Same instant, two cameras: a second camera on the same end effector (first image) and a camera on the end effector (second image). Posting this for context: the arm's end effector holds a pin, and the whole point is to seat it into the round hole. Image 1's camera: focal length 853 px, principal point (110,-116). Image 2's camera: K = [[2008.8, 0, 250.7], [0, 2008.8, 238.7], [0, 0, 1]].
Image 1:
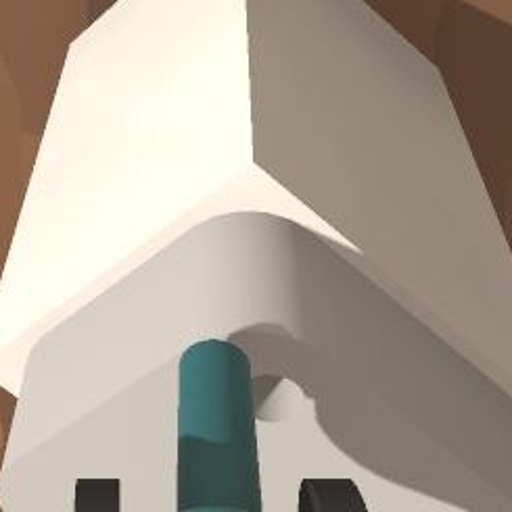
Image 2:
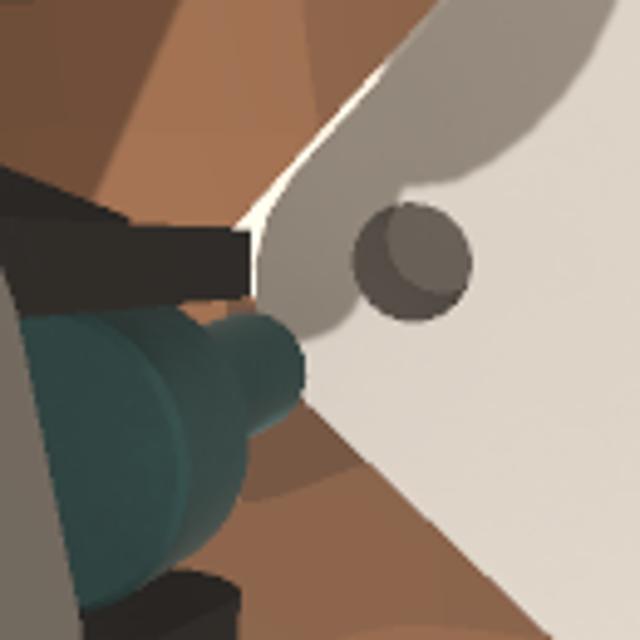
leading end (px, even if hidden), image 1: (214,362)
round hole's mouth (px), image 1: (270,398)
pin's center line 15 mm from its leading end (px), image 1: (218,484)
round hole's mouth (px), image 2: (411,262)
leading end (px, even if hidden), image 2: (254,368)
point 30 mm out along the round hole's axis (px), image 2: (324,335)
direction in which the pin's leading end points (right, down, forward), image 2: [0.35, -0.09, 0.93]
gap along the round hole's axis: 4 mm
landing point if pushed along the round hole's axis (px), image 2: (268,357)
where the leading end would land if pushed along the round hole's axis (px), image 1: (214,333)
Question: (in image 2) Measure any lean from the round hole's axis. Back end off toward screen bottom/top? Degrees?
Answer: Toward screen top, 2°
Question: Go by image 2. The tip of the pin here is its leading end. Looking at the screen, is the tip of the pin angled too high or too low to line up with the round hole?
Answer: Too low
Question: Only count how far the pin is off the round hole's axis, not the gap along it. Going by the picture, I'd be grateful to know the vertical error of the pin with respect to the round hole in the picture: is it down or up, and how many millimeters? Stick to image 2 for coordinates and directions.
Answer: Down, 7 mm
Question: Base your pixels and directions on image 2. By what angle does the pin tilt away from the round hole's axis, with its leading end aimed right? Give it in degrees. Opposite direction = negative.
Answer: 7
